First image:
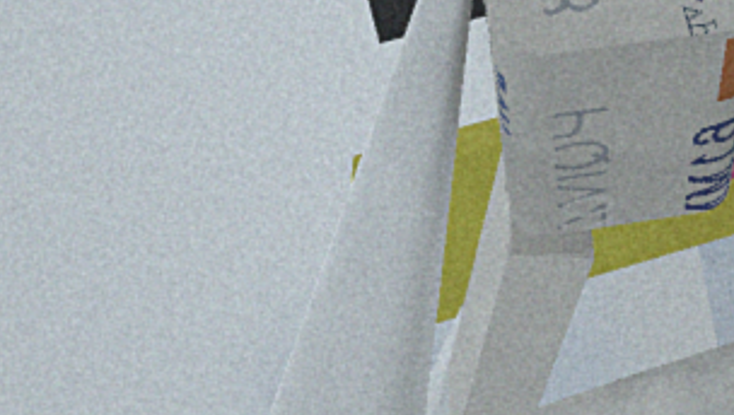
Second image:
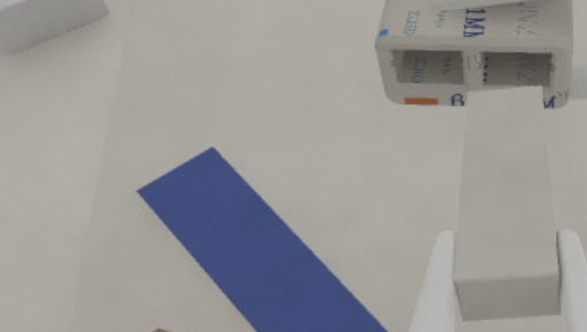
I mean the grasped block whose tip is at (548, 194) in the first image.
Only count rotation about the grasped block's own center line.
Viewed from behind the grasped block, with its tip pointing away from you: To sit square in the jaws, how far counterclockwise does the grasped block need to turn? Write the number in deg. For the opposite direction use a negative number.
-5
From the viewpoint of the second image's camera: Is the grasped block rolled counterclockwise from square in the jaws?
Yes
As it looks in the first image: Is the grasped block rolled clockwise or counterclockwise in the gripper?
Clockwise
